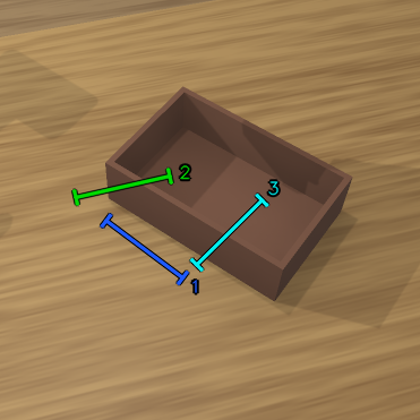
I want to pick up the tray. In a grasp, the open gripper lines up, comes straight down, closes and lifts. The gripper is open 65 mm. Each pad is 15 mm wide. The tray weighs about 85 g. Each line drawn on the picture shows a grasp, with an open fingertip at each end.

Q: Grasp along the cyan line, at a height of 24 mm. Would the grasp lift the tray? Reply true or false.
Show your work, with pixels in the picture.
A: Open fingertips: (196, 264) and (261, 200)
Way in: clear.
The fingers overlap it by 15 mm from their tips.
Width at the pads: 5 mm
Once gripped, the pads press on it head-on.
Weight: about 85 g
Center of mass: (225, 193), 46 mm horizontally from the middle of where it's gripped
The pads can hold that.
Answer: true
